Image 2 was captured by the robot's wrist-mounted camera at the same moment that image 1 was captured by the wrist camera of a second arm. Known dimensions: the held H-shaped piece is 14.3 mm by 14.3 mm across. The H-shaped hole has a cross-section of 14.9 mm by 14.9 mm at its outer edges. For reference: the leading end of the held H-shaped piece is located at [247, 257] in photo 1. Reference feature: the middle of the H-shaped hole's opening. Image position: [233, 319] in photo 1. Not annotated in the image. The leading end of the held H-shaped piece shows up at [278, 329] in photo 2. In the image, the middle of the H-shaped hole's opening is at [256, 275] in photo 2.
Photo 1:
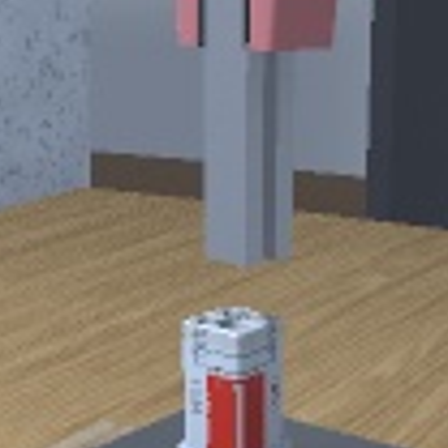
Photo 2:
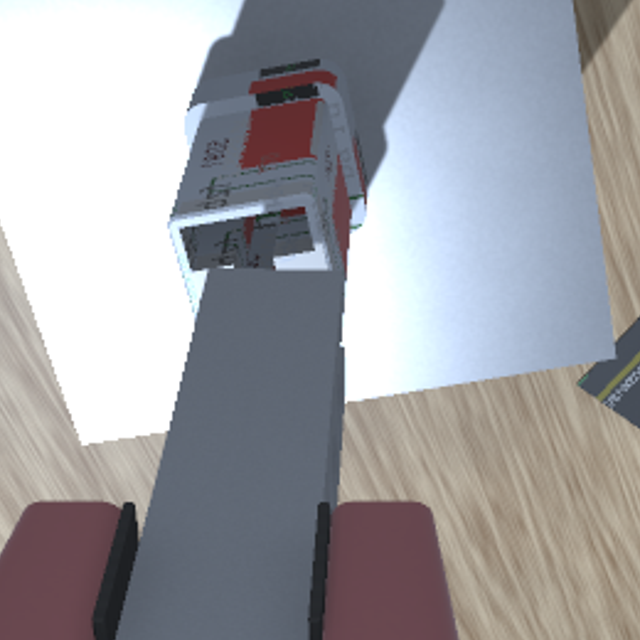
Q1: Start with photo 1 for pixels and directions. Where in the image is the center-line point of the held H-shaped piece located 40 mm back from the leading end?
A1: [249, 86]
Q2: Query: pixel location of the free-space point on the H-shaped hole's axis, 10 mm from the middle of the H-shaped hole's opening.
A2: [233, 278]
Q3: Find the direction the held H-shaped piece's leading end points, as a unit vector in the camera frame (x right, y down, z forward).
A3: [-0.03, 0.94, 0.34]
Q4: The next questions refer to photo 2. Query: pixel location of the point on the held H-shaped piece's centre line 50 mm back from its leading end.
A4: [235, 615]
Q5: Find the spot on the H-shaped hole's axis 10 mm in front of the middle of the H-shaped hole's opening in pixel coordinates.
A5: [249, 314]
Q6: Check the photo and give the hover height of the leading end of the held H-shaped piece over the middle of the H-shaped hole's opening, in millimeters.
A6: 15.8 mm
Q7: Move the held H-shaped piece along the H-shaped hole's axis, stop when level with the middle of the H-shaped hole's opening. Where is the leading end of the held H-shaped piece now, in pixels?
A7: [288, 265]
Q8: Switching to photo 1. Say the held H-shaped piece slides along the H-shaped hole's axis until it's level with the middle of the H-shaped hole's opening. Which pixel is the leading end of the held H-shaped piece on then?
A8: [247, 321]
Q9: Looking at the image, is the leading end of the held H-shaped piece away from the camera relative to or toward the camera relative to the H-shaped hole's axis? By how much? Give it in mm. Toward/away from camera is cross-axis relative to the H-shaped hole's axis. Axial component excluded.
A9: toward, 2.1 mm
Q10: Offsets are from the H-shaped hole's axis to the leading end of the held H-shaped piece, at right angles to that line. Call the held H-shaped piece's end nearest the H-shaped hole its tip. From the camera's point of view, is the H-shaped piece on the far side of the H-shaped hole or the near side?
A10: The near side
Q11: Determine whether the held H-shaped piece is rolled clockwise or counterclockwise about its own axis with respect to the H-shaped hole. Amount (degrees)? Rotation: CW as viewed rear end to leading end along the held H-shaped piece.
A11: clockwise, 11 deg
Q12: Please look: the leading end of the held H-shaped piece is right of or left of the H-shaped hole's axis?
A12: right
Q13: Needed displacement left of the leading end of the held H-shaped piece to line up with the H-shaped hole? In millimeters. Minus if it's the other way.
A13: 3.4
